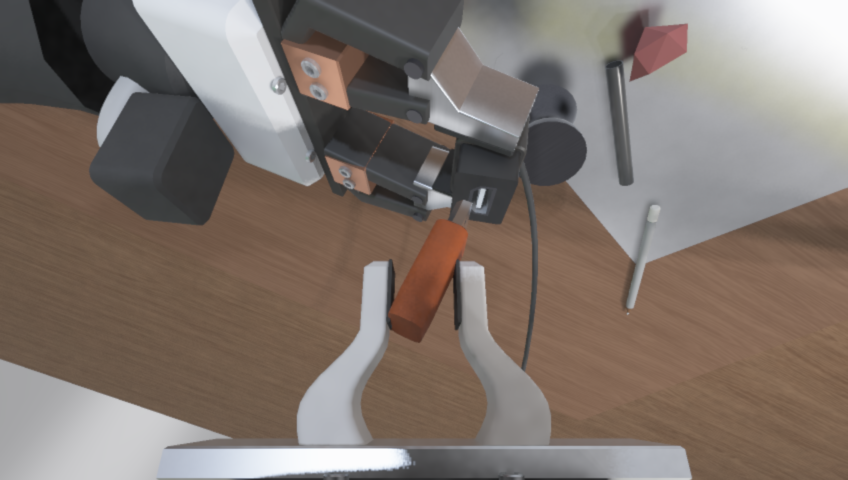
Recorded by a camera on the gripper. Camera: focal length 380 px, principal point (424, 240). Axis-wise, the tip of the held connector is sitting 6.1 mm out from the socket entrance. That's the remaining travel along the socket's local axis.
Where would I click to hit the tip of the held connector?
(462, 213)
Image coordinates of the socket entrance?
(480, 201)
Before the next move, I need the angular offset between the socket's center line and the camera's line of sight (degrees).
59
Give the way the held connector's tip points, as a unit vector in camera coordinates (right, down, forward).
[0.42, -0.77, 0.47]
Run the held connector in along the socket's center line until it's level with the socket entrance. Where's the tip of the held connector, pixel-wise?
(465, 196)
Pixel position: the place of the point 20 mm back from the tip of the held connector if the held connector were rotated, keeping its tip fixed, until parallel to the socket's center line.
(452, 277)
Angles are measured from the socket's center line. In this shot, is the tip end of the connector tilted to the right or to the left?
It's tilted to the right.
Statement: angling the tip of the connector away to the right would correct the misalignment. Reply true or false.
false
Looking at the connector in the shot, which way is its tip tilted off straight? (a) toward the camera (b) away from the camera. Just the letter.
b
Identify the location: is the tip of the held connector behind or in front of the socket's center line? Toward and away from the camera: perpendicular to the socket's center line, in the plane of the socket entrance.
In front
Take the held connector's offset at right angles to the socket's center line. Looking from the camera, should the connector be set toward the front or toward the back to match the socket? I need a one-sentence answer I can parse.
It should be set toward the back.
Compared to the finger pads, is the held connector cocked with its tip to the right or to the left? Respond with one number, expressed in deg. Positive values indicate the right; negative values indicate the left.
25
